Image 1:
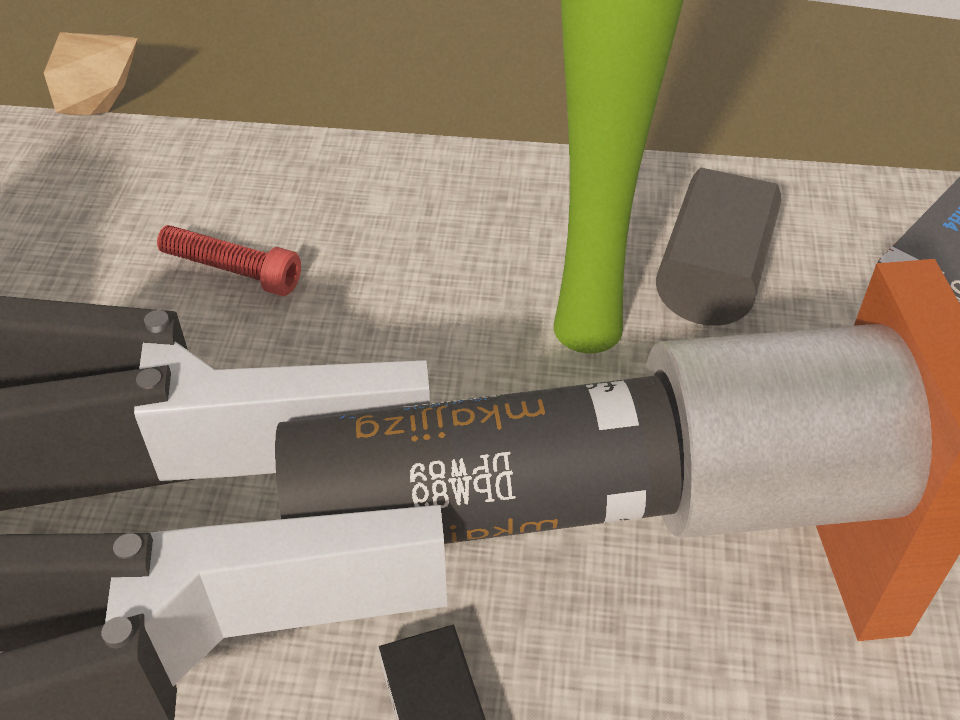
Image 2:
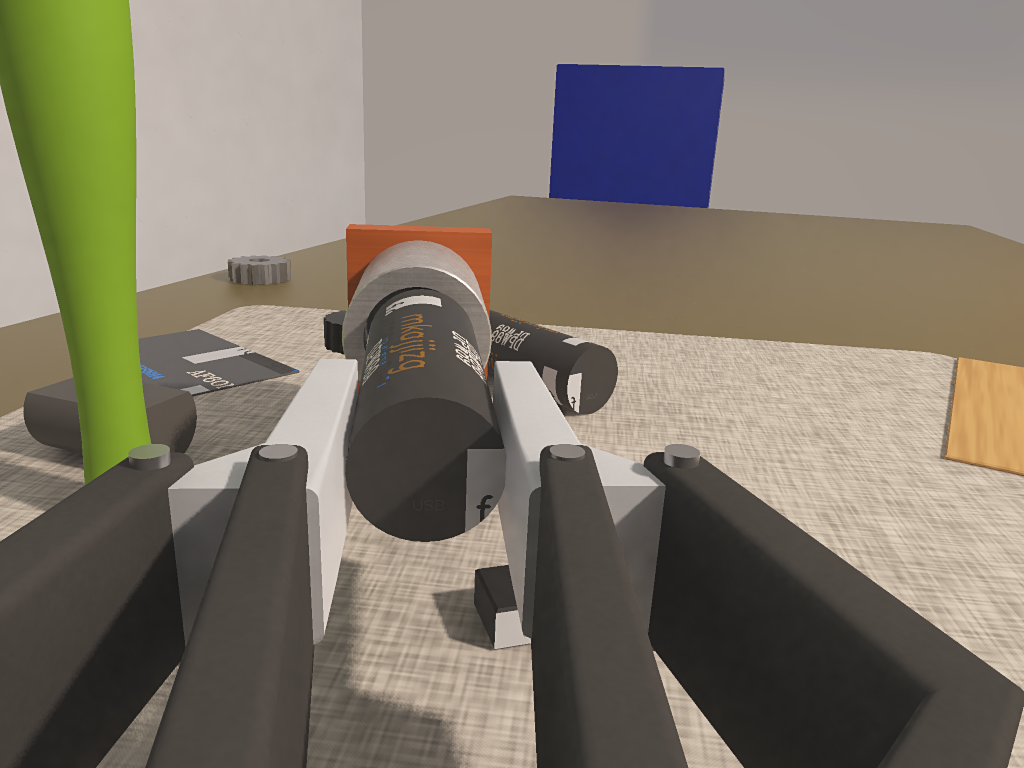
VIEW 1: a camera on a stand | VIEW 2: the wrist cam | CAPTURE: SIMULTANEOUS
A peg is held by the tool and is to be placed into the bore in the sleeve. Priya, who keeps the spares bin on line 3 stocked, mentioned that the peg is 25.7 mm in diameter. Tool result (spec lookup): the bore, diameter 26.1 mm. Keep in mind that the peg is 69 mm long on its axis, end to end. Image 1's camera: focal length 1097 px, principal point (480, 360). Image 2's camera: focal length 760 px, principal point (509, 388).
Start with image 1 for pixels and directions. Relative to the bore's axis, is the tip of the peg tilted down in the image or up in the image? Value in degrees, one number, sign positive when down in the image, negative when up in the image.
-2
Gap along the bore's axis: 0.7 mm
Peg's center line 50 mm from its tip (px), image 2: (425, 423)
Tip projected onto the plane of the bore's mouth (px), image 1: (666, 444)
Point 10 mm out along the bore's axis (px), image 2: (416, 351)
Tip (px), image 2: (422, 340)
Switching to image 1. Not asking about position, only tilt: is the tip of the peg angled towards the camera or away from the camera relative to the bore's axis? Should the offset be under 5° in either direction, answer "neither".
neither
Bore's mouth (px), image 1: (665, 439)
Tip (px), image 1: (663, 444)
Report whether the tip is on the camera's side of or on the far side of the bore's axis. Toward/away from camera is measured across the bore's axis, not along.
Camera's side
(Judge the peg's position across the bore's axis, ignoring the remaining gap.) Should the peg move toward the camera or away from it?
away
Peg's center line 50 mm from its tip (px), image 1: (394, 478)
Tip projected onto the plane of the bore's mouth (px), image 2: (422, 340)
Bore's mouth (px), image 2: (417, 339)
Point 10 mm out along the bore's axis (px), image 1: (612, 443)
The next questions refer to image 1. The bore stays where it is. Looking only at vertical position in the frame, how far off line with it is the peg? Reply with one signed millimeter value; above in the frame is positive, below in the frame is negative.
-0.9 mm
